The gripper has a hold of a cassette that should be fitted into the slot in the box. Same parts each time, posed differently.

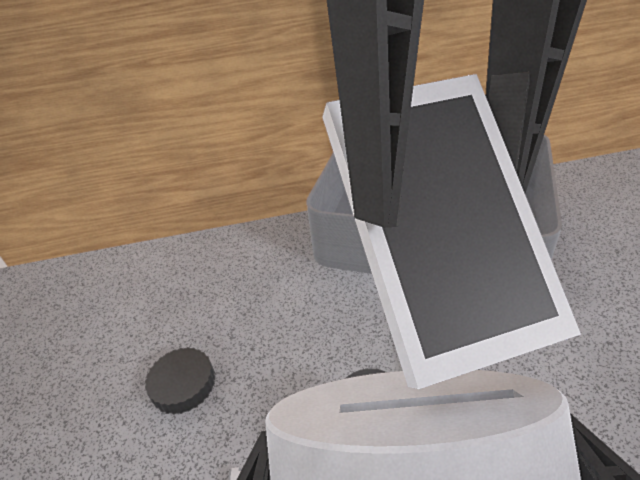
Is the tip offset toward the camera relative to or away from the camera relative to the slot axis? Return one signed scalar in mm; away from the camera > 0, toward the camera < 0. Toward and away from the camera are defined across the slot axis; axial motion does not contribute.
-1
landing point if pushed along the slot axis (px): [500, 399]

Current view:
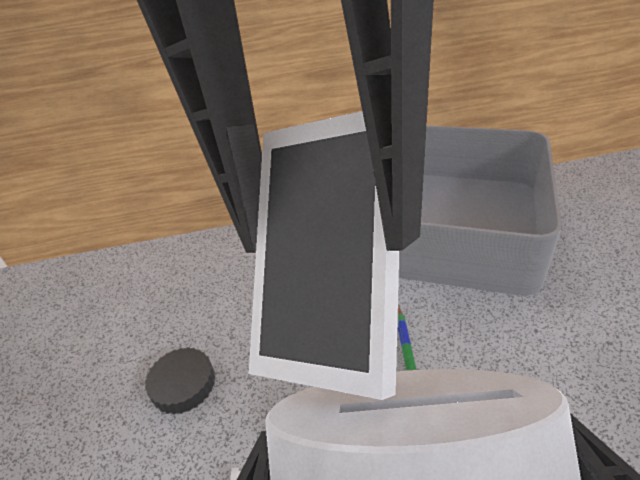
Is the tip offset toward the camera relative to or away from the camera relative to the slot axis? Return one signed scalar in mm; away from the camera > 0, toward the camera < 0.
6
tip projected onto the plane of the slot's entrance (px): [318, 404]

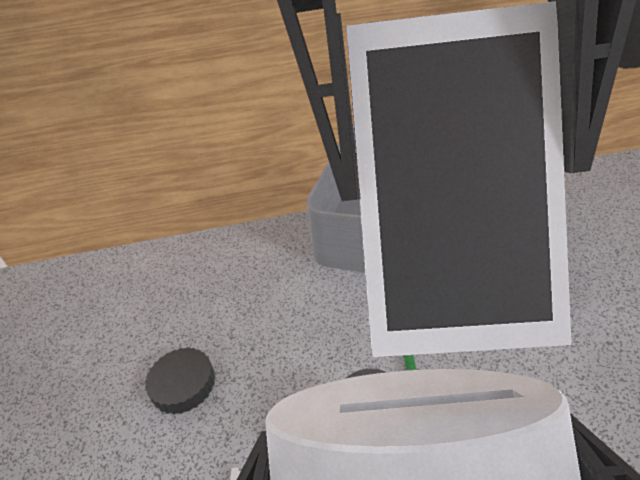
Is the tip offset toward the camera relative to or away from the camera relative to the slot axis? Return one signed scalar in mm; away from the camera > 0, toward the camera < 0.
-7
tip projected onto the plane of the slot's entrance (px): [475, 408]

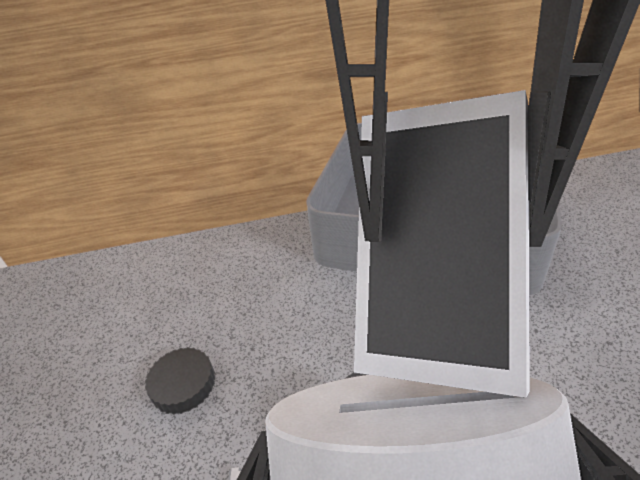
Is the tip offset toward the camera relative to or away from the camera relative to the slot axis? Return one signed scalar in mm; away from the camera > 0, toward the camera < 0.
3
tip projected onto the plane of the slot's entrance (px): [437, 396]

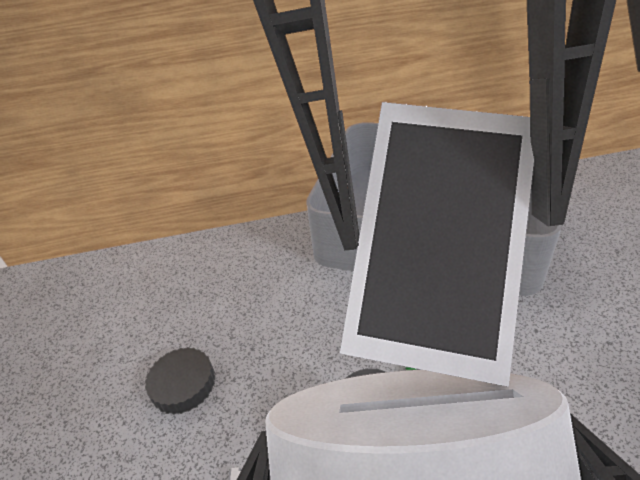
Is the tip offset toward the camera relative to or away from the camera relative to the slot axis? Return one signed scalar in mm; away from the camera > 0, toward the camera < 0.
6
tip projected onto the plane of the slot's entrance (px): [423, 393]
